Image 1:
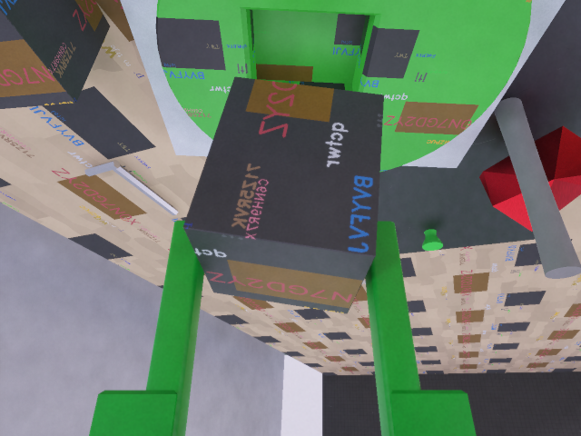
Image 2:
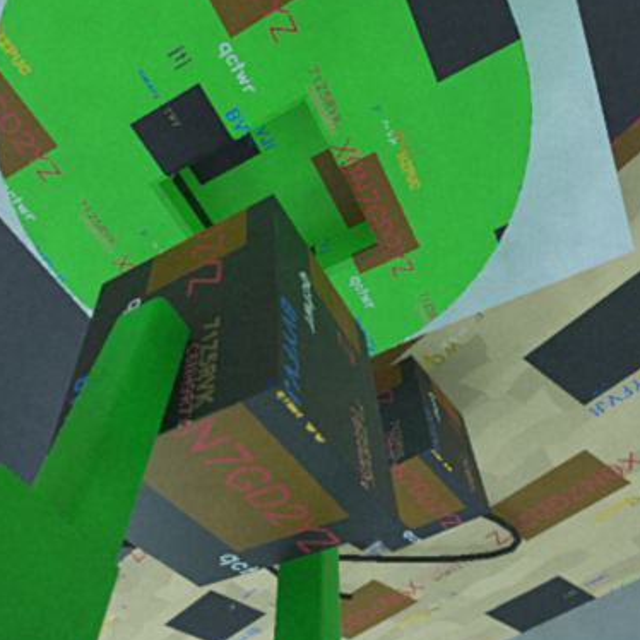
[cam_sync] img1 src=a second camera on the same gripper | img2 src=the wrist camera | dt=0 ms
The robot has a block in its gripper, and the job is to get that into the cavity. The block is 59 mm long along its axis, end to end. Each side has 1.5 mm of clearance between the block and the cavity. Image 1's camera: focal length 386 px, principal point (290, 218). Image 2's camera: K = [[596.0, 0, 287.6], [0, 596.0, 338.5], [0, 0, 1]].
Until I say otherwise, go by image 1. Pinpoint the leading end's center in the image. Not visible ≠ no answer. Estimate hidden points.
(304, 136)
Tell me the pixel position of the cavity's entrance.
(306, 69)
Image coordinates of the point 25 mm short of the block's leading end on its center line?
(295, 189)
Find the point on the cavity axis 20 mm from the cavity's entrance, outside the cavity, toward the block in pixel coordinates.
(305, 100)
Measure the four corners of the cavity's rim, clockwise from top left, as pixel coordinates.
(245, 12), (375, 18), (353, 113), (253, 109)
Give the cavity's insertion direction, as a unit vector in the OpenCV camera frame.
[0.04, -0.86, 0.50]
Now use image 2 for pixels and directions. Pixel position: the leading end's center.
(239, 309)
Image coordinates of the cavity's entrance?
(271, 217)
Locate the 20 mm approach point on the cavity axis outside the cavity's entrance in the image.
(268, 246)
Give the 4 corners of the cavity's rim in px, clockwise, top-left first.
(156, 185), (305, 102), (379, 247), (244, 309)
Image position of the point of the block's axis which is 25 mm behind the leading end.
(236, 378)
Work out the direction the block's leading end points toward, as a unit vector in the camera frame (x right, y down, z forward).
[-0.03, -0.68, 0.73]
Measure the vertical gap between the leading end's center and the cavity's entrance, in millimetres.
47.8 mm
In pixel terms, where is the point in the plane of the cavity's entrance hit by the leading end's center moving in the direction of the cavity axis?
(252, 227)
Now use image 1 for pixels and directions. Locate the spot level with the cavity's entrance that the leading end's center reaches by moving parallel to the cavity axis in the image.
(307, 56)
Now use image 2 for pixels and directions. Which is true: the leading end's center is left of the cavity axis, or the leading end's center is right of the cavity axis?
left
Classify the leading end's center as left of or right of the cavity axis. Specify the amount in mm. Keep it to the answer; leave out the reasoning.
left, 5.6 mm
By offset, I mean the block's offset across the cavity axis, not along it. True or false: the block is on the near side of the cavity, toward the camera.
False
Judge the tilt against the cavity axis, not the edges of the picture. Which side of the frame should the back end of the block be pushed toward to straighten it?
Left
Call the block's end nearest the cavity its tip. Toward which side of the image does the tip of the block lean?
Left
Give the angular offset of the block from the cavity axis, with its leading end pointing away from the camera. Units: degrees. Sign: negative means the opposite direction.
-5.5
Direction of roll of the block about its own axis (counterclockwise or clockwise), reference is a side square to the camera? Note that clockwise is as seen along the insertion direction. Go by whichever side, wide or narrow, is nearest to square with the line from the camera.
counterclockwise
